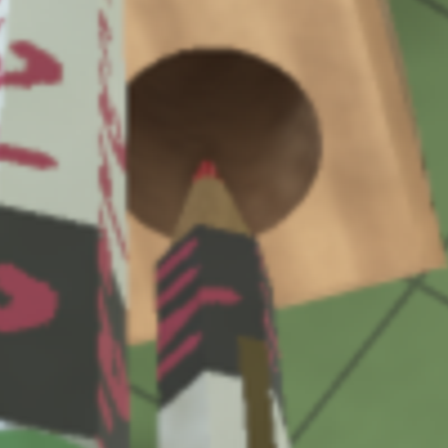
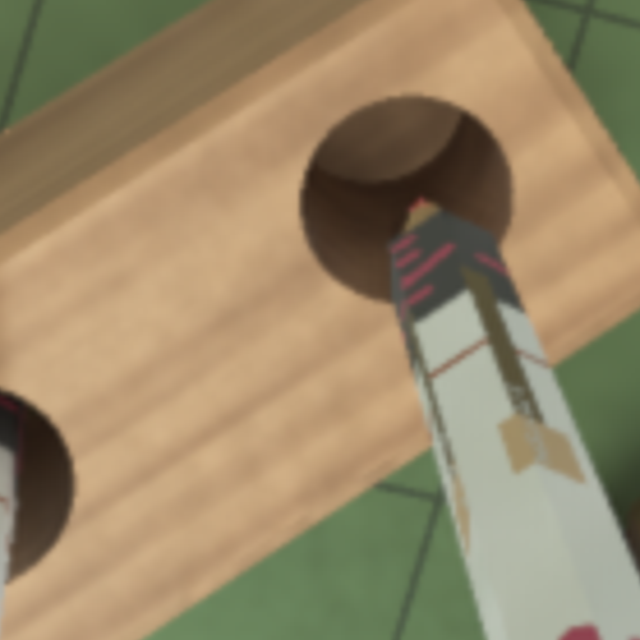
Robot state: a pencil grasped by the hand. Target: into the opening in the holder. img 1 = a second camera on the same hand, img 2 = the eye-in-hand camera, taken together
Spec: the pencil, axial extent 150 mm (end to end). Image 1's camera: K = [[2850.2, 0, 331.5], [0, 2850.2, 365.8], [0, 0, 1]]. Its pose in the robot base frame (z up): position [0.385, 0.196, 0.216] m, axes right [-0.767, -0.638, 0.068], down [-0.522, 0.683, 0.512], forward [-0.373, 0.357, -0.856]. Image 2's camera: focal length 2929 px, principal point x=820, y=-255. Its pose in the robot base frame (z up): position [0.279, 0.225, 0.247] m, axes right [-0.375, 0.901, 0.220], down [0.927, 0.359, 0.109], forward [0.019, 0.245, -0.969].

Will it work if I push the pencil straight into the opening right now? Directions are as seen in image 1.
Yes. It's lined up and straight, so slide it straight in.
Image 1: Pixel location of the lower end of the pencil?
x=206, y=166
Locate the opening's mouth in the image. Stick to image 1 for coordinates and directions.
x=211, y=147
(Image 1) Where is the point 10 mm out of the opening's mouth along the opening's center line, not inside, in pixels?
x=216, y=214
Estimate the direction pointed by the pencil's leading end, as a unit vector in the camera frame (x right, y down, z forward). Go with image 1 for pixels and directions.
[-0.07, -0.51, 0.85]
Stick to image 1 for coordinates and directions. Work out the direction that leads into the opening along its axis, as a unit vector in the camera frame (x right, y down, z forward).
[-0.07, -0.51, 0.86]
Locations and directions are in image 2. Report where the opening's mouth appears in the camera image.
x=407, y=200
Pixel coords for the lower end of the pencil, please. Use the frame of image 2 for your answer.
x=421, y=206
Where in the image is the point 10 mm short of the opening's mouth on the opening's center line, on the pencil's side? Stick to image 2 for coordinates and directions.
x=419, y=237
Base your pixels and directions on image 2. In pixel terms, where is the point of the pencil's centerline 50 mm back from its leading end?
x=503, y=439
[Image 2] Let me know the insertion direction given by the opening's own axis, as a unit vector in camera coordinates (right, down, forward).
[-0.22, -0.11, 0.97]
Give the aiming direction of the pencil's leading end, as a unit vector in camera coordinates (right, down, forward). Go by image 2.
[-0.22, -0.11, 0.97]
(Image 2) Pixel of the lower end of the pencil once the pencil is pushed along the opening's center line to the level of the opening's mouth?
x=419, y=201
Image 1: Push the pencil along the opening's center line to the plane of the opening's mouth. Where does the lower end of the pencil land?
x=206, y=158
